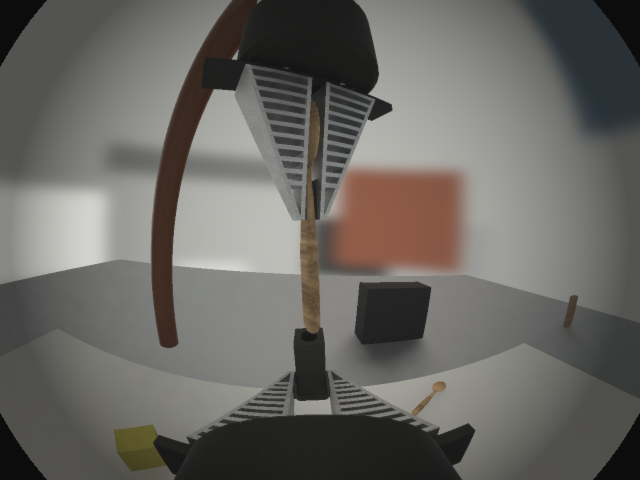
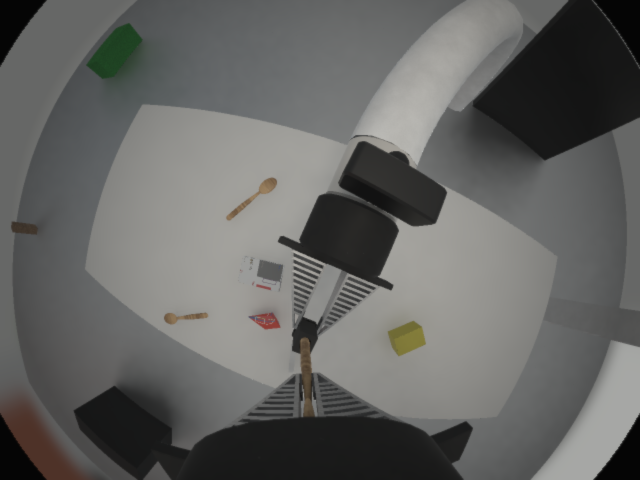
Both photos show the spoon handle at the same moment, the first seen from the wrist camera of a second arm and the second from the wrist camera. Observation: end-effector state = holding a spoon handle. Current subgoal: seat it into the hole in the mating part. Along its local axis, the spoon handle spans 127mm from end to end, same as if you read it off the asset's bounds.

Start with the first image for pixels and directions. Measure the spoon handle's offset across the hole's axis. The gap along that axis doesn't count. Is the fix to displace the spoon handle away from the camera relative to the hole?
Yes
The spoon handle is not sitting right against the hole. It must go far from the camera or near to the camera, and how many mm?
Far from the camera, by 4.5 mm.
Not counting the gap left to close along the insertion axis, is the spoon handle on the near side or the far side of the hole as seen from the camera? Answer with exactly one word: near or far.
near
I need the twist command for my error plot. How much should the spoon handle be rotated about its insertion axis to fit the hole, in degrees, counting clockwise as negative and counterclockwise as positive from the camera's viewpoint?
-26°
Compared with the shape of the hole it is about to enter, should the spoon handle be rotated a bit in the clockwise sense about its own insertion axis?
Yes
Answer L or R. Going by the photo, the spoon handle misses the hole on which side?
R
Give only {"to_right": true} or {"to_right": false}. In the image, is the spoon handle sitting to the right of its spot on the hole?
{"to_right": true}
